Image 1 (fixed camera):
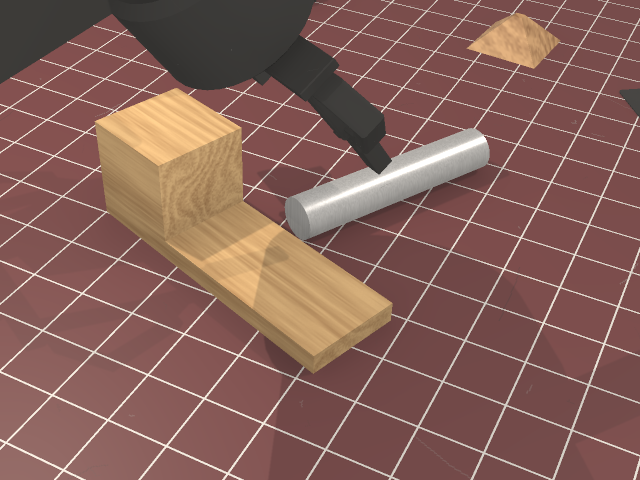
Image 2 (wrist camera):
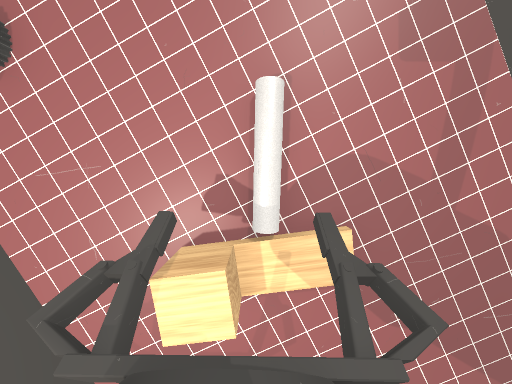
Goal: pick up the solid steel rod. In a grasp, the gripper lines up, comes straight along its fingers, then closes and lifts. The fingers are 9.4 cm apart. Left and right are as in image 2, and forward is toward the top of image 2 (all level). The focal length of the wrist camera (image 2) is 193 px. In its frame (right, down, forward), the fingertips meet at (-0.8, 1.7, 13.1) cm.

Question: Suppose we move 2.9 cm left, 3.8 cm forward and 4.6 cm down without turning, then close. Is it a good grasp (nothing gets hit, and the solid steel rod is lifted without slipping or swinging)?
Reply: No.

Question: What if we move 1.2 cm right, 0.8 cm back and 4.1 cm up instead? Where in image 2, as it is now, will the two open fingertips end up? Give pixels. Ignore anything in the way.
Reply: (164, 254) and (364, 256)

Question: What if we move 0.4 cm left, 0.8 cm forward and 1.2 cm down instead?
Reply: (176, 201) and (304, 202)

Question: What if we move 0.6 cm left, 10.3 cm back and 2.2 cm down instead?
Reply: (184, 328) and (294, 329)

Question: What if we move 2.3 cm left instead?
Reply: (142, 215) and (280, 217)
